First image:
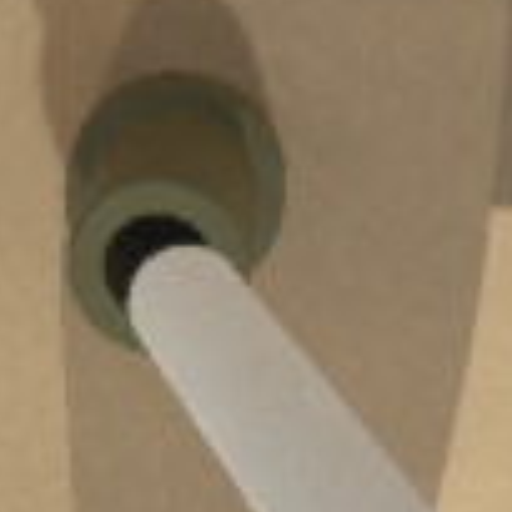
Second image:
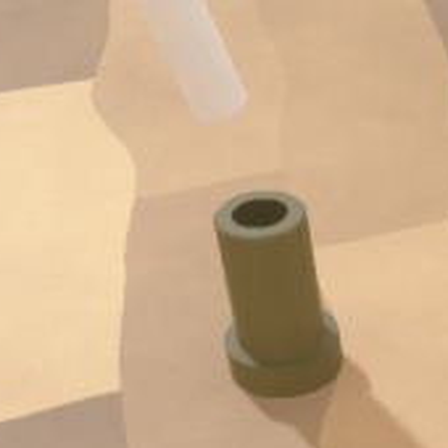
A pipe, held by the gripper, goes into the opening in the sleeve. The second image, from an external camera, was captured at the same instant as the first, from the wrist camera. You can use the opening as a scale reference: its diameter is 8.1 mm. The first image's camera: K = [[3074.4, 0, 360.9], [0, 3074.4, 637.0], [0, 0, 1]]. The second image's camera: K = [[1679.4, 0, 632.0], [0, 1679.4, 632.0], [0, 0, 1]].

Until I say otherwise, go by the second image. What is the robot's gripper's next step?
Swing the pipe's rear end 13.4 degrees right and 2.7 degrees away from the camera, pivoting on its tip. Shift the pipe 2.6 mm right and 3.2 mm away from the camera. Then push it straight in.
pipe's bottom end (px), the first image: (185, 301)
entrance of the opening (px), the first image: (158, 268)
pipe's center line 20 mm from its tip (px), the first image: (247, 384)
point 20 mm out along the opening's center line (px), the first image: (141, 349)
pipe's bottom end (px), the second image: (220, 105)
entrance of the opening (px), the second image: (259, 213)
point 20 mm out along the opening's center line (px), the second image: (236, 83)
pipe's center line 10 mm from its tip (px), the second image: (189, 39)
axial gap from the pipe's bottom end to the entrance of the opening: 18.7 mm
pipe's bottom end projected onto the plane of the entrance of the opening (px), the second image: (243, 227)
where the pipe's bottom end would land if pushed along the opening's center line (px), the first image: (198, 227)
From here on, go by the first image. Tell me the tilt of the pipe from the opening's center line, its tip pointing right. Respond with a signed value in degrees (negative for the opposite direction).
-13.0
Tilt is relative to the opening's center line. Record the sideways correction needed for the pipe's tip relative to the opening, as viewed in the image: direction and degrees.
Right, 13.0°
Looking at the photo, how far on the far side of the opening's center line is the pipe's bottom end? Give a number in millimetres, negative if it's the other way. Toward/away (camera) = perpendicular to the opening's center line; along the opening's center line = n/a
-3.5
